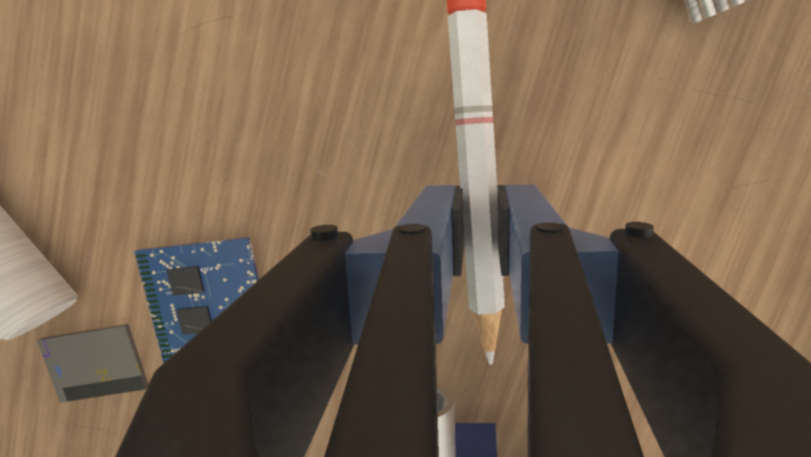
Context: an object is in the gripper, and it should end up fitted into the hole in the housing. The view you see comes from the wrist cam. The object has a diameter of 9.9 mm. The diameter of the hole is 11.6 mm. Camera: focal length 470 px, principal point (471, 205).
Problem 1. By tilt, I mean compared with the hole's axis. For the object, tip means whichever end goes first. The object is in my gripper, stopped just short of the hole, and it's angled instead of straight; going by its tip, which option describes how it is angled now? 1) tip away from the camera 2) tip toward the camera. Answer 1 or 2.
2
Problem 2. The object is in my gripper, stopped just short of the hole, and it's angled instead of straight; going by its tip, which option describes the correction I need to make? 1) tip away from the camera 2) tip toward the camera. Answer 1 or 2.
1
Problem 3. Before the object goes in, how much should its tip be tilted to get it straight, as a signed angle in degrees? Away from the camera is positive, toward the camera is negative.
+3°
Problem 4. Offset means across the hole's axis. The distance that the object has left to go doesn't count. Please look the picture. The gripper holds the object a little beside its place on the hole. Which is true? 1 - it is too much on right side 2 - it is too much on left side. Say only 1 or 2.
1
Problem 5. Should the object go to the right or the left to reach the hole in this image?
The left
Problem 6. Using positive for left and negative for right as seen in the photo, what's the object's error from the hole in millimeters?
-18.6 mm
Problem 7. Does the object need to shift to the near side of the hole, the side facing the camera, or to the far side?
near
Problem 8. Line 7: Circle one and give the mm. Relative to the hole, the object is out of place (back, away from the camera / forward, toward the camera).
Back, away from the camera, 15.1 mm
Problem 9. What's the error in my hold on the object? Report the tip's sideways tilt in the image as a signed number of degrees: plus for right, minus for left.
3°
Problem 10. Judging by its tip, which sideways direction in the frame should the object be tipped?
Left
